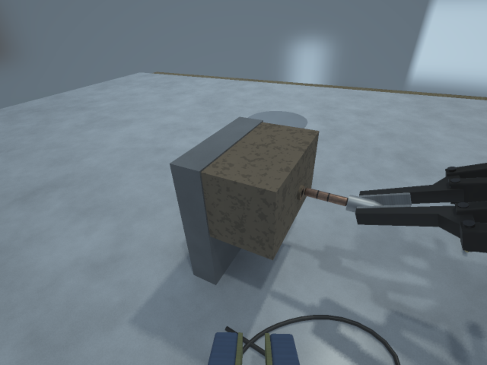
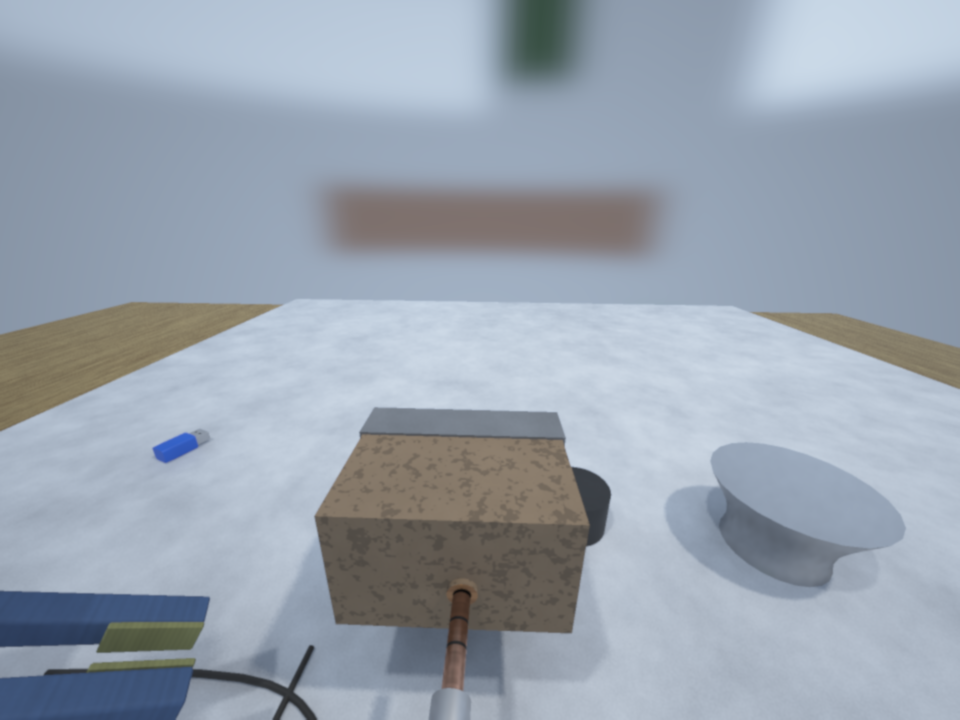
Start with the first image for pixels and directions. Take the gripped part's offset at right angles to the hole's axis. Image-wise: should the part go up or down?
Down

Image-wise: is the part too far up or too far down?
Too far up

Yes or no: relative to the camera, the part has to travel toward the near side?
No

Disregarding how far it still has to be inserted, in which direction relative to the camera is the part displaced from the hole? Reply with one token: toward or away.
toward

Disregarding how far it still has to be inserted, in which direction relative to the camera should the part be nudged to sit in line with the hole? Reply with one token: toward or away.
away
